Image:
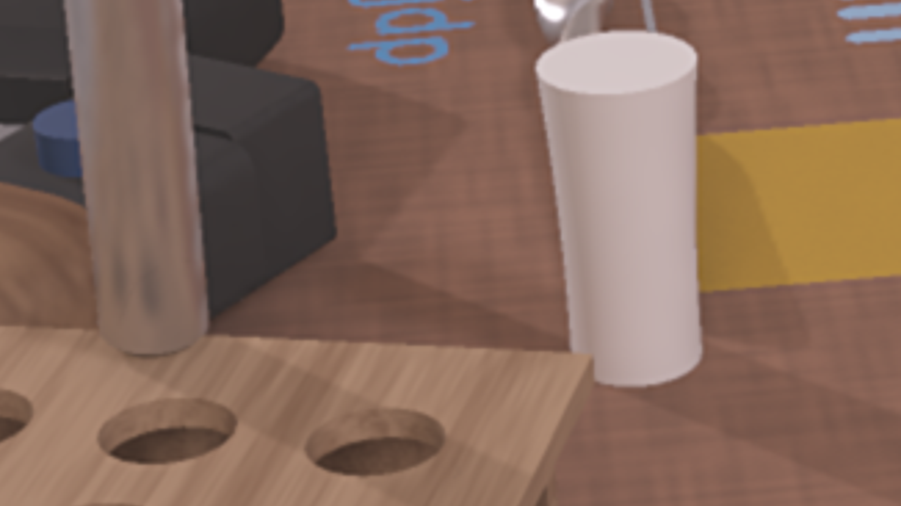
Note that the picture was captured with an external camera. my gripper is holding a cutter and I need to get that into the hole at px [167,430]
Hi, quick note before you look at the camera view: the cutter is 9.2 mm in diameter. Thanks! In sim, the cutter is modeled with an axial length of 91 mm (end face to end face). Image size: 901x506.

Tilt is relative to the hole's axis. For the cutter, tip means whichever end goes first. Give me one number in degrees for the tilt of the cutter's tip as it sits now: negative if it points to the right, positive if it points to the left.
+2°

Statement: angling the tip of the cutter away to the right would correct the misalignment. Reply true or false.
true

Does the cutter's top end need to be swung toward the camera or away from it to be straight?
The top end needs to be swung away from the camera.

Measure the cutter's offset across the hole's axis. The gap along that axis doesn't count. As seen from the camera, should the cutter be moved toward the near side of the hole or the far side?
near

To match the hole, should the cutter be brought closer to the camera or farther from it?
Closer
